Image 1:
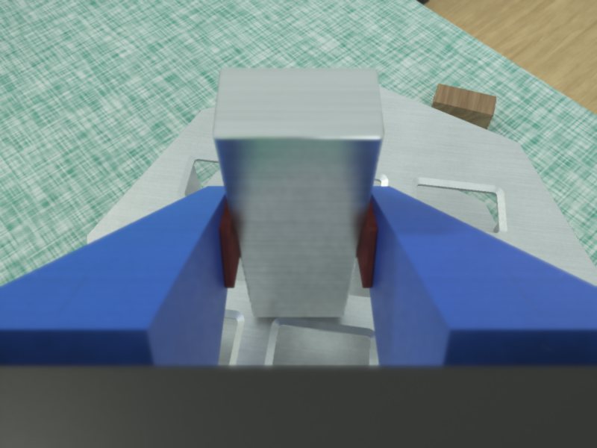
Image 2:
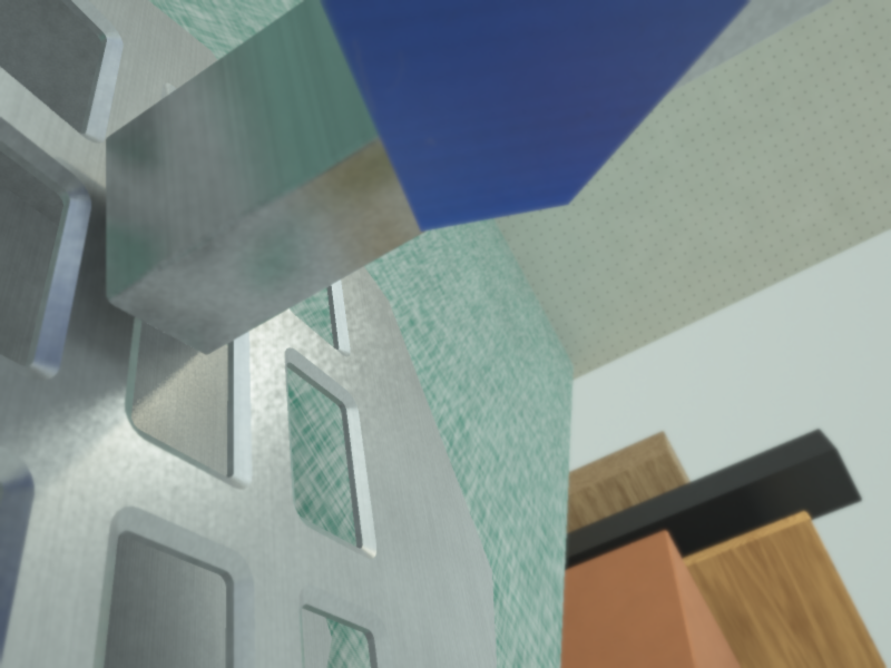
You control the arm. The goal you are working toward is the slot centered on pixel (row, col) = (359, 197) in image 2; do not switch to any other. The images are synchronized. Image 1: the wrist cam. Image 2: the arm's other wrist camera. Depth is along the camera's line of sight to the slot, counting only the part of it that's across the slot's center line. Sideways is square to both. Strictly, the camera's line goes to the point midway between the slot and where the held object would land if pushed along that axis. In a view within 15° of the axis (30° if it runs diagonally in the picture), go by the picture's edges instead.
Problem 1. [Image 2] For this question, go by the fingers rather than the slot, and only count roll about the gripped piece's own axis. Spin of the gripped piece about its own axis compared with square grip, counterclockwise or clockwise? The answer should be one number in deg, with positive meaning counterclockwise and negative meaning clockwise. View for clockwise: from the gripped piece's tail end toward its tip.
0

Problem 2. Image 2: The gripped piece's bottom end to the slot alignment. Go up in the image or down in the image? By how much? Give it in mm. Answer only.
down, 14.3 mm

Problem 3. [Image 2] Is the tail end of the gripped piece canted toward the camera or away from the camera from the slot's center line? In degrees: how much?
0°

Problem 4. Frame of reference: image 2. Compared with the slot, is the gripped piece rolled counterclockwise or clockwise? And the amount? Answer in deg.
counterclockwise, 8°

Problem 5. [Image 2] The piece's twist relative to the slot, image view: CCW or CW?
CCW
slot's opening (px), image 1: [332, 267]
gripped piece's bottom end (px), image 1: [298, 292]
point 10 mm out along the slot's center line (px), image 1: [334, 252]
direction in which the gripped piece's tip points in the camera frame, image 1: [0.00, 0.51, 0.86]
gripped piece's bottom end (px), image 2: [156, 245]
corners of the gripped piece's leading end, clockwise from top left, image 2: [104, 135], [194, 202], [208, 358], [104, 302]
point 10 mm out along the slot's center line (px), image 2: [260, 323]
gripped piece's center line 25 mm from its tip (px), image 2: [324, 138]
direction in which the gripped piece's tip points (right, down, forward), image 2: [-0.86, 0.45, 0.26]
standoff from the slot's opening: 3.7 mm
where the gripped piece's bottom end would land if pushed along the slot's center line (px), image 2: [133, 259]
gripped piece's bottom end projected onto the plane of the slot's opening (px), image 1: [298, 297]

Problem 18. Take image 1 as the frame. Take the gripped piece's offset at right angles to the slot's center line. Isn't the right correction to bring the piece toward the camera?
No

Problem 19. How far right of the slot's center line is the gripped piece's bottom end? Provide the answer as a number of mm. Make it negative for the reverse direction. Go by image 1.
-9.5

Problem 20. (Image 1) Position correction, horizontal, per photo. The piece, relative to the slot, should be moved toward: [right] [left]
Right
